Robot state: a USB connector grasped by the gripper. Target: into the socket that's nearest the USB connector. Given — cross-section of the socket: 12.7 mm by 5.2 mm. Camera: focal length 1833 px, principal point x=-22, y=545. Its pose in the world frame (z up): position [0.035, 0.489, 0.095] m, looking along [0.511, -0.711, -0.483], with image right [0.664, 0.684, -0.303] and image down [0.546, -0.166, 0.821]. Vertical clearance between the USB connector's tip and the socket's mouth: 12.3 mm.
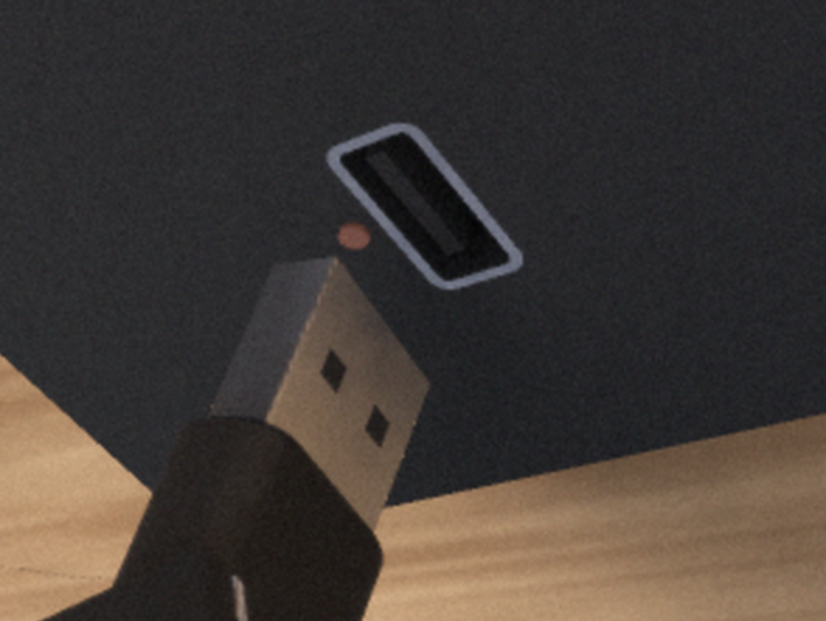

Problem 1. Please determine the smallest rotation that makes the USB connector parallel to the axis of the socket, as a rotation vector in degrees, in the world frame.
[-8, 0, 0]

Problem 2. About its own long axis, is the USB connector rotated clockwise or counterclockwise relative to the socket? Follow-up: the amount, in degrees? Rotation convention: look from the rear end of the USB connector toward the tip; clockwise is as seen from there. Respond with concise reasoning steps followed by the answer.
Across its tip, its midline runs from x=322, y=326 to x=387, y=320
Matched to the socket, that would run from x=324, y=328 to x=384, y=317
So it's rolled about 6° clockwise
Answer: clockwise, 6°

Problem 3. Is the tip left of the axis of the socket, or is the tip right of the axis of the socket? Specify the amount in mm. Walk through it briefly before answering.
Tip at x=354, y=323, socket at x=426, y=209
Gap along the axis ≈ 12.3 mm
Pushed straight in, it lands at x=394, y=172
Its miss has a component of 39.9 px left
Scale that way ≈ 16.26 px/mm
Offset = 39.9 / 16.26 = 2.5 mm
Answer: left, 2.5 mm

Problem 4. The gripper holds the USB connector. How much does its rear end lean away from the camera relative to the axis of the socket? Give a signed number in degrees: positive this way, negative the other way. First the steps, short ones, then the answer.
If it were straight, the USB connector would be seen about 51° from end-on
It's seen about 57° from end-on
Its rear end leans 57 - 51 = 6° farther from the camera, so its tip points closer to the camera
Answer: 6

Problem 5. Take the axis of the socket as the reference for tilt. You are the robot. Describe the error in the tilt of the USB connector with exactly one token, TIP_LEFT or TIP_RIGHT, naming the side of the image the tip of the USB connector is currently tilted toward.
TIP_RIGHT

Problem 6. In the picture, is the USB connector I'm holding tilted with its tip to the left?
No

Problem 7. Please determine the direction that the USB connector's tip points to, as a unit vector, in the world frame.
[0.01, 0.14, -0.99]

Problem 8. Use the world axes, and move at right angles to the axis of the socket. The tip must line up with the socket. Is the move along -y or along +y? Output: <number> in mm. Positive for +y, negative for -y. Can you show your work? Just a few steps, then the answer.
Move right ≈ 2.5 mm, along [0.68, 0.74, 0.00]
Move farther from the camera ≈ 2.6 mm, along [0.74, -0.68, 0.00]
y: 2.5 × 0.74 + 2.6 × -0.68 = 0.1 mm
Answer: 0.1

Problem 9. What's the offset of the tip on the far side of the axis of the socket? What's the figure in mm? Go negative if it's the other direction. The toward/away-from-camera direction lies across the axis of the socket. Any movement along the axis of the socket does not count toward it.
-2.6

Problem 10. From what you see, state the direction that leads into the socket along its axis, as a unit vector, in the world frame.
[0.00, 0.00, -1.00]

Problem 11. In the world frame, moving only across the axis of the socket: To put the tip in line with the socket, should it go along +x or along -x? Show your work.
Move right ≈ 2.5 mm, along [0.68, 0.74, 0.00]
Move farther from the camera ≈ 2.6 mm, along [0.74, -0.68, 0.00]
x: 2.5 × 0.68 + 2.6 × 0.74 = 3.6 mm
Answer: +x
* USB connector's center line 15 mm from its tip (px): x=268, y=535
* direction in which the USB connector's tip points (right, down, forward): [0.40, -0.83, 0.39]
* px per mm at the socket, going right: 16.2
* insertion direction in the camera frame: [0.30, -0.82, 0.48]
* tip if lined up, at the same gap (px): x=388, y=359
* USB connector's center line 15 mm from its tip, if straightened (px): x=298, y=531
